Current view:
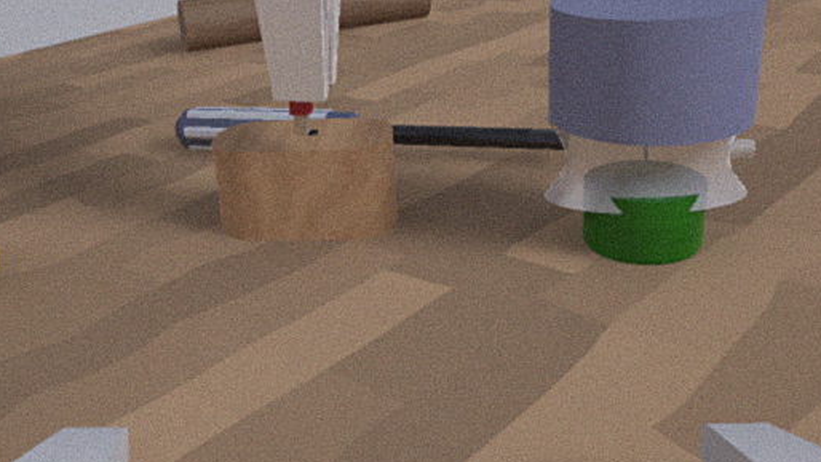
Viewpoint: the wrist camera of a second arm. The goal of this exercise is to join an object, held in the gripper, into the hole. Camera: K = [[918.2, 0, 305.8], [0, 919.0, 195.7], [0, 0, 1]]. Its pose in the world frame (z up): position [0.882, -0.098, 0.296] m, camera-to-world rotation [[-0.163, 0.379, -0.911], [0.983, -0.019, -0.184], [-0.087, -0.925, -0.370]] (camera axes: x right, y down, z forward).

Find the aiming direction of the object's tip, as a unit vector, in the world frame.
[0.00, -0.04, -1.00]
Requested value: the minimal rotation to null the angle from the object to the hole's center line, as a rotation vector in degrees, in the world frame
[2, 0, 0]
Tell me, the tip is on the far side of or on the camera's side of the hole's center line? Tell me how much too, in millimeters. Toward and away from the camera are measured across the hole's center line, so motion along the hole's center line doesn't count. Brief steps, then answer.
Tip at (302, 133), hole at (310, 132)
Gap along the axis ≈ 4.3 mm
Pushed straight in, it lands at (304, 151)
Its miss has a component of 18.6 px towards the camera
Scale that way ≈ 1.38 px/mm
Offset = 18.6 / 1.38 = 13.5 mm
=> 13.5 mm to the camera's side
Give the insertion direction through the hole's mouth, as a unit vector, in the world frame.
[0.00, 0.00, -1.00]
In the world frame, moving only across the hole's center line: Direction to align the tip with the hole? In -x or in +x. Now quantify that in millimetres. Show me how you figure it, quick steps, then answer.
Move right ≈ 2.0 mm, along [-0.19, 0.98, 0.00]
Move away from the camera ≈ 13.5 mm, along [-0.98, -0.19, 0.00]
x: 2.0 × -0.19 + 13.5 × -0.98 = -13.6 mm
=> 13.6 mm -x
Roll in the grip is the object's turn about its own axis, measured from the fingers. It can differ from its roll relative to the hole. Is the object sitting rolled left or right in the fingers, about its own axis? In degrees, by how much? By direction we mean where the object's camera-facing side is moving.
Hard to tell from this view: probably between 27 degrees left and 15 degrees right. A closer look or another angle would help.
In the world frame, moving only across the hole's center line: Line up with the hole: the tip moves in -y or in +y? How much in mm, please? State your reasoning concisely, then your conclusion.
Move right ≈ 2.0 mm, along [-0.19, 0.98, 0.00]
Move away from the camera ≈ 13.5 mm, along [-0.98, -0.19, 0.00]
y: 2.0 × 0.98 + 13.5 × -0.19 = -0.6 mm
=> 0.6 mm -y
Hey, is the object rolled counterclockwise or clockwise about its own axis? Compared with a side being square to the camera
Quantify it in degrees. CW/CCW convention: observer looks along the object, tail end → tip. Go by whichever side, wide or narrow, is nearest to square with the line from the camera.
Can't tell exactly from this view: somewhere between 47 degrees clockwise and 6 degrees clockwise. A closer look or another angle would help.
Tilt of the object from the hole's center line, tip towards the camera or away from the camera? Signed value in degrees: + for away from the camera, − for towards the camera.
0
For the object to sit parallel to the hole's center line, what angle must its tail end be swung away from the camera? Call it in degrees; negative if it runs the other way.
0
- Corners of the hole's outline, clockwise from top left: (305, 129), (319, 129), (316, 135), (302, 135)
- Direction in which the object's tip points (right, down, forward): [0.05, 0.92, 0.38]
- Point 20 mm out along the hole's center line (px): (303, 49)
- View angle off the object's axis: 72 degrees
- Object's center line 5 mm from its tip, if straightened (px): (300, 111)
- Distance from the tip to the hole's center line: 13.7 mm
